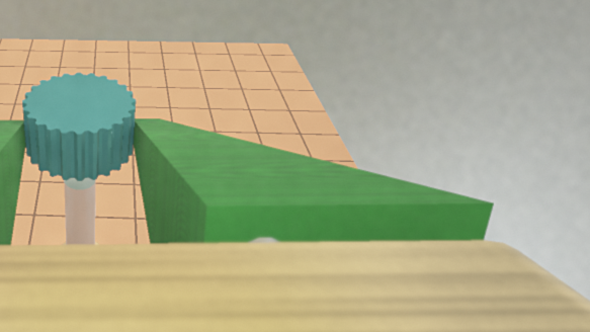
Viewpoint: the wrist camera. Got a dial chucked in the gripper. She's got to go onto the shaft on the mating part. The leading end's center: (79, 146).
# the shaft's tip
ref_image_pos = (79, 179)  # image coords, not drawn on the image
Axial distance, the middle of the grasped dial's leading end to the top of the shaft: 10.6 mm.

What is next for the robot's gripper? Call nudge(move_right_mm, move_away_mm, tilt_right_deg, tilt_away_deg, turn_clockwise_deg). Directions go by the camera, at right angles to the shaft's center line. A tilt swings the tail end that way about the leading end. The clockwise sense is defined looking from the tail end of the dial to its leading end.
nudge(0.0, 0.0, 0, 0, 0)
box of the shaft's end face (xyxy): [64, 168, 95, 189]
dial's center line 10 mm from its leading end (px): (79, 111)
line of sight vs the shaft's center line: 49.1 degrees
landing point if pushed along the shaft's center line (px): (79, 179)
